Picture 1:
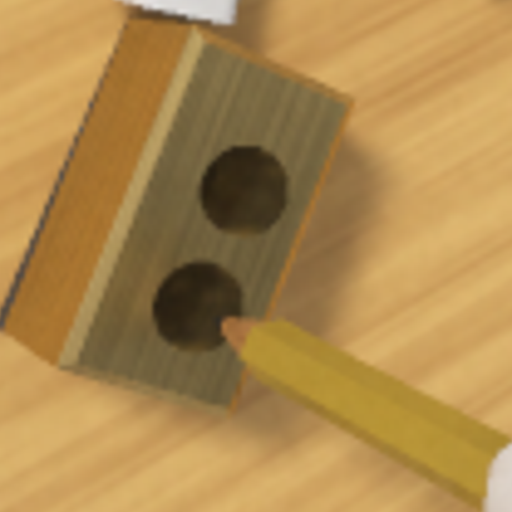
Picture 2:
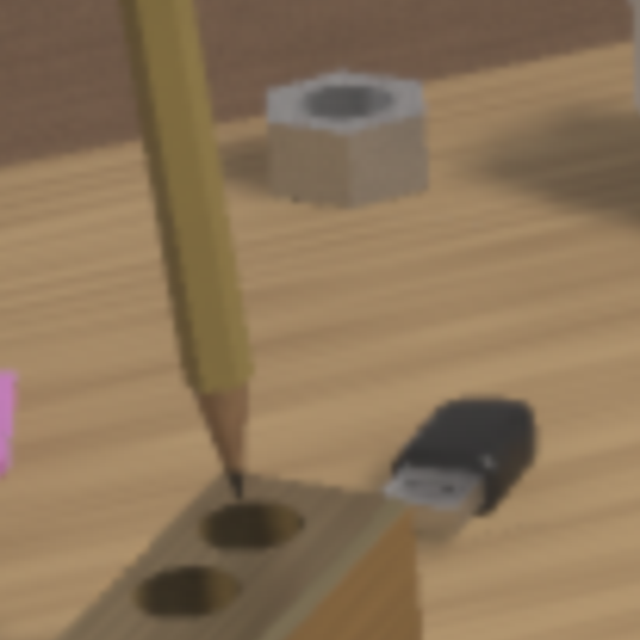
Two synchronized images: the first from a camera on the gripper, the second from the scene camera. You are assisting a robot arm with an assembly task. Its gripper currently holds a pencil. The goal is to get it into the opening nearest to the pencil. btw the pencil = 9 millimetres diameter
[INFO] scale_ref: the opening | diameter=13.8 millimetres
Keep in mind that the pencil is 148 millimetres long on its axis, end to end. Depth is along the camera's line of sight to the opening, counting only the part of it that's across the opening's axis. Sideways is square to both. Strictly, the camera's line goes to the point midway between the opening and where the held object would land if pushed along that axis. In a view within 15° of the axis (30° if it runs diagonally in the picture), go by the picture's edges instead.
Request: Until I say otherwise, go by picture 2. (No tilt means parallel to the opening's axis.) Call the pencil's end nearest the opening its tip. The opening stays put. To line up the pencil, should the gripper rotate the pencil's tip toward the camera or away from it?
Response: Rotate the tip 4° away from the camera.
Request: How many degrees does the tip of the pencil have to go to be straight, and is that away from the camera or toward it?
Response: 4°, away from the camera
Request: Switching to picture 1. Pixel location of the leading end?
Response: [216, 319]
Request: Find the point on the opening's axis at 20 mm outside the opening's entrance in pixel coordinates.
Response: [253, 333]
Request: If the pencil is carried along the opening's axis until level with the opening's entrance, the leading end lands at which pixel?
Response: [206, 315]
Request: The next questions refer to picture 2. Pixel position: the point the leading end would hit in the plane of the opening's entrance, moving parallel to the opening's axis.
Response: [241, 521]
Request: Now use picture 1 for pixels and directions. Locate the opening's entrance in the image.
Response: [199, 307]
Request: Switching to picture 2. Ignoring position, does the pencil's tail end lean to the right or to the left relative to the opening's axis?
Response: Left
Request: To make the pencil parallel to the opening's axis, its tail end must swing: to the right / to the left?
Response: Right
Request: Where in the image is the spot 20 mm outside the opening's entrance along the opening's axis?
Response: [236, 387]
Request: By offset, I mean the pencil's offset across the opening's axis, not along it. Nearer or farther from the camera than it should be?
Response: farther
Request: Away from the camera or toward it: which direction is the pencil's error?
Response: Away from the camera.
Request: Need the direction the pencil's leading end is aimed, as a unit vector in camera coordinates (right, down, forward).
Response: [0.15, 0.91, 0.38]
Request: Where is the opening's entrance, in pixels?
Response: [250, 526]
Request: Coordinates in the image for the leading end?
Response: [239, 496]
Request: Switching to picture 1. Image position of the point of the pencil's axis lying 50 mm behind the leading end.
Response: [398, 421]
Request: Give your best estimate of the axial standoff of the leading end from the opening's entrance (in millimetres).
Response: 3.7 mm
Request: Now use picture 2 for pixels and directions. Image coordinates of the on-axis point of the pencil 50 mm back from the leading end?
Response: [177, 132]
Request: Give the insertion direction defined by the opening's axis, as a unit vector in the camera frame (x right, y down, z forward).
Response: [0.09, 0.89, 0.45]
